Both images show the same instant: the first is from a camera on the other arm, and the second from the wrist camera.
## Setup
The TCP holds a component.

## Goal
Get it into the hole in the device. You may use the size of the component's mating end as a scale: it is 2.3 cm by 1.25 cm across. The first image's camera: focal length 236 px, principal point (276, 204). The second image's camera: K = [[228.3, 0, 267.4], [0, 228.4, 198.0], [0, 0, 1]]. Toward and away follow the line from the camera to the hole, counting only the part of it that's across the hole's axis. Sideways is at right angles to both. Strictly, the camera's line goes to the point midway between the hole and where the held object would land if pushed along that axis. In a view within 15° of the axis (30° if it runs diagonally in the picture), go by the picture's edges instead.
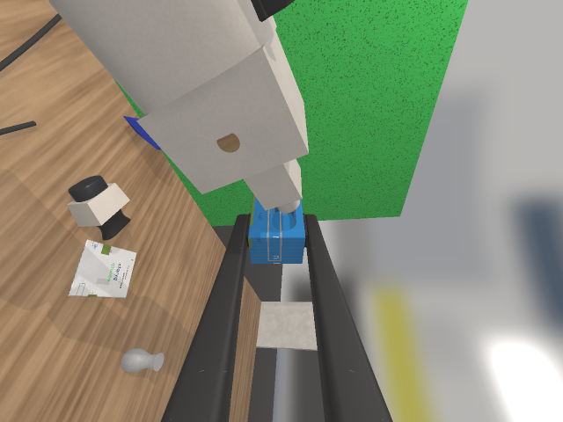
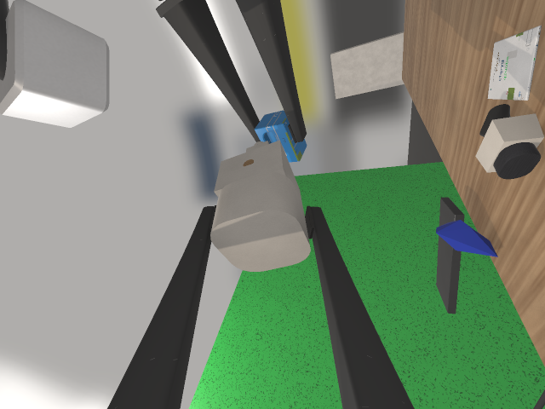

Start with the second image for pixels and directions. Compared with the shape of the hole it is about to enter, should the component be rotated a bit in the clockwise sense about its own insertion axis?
No
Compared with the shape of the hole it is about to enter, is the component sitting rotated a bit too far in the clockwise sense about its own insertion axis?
Yes
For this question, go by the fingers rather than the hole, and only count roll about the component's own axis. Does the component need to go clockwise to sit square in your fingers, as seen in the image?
Yes
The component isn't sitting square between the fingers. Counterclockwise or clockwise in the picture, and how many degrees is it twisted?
Counterclockwise, 23°
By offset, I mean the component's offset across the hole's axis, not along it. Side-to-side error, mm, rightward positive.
-3.3 mm
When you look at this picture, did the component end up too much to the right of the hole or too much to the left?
left
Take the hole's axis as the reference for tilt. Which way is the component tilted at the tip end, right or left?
Left
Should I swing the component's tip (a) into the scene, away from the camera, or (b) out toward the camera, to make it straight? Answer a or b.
b
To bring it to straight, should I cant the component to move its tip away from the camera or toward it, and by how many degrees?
Tip toward the camera, 20°
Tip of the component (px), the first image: (289, 198)
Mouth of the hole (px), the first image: (283, 214)
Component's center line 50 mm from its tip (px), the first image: (241, 115)
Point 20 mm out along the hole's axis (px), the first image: (283, 188)
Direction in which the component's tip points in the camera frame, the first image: [0.43, 0.67, 0.60]
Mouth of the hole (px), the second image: (272, 143)
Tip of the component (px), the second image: (262, 151)
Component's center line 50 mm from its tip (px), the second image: (262, 188)
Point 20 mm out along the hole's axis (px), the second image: (263, 157)
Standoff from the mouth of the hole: 14.0 mm
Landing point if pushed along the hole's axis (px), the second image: (268, 142)
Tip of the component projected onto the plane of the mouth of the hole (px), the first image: (288, 216)
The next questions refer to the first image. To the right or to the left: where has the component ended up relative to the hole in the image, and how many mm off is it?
To the right, 3.3 mm
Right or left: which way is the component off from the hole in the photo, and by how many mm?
Right, 3.3 mm
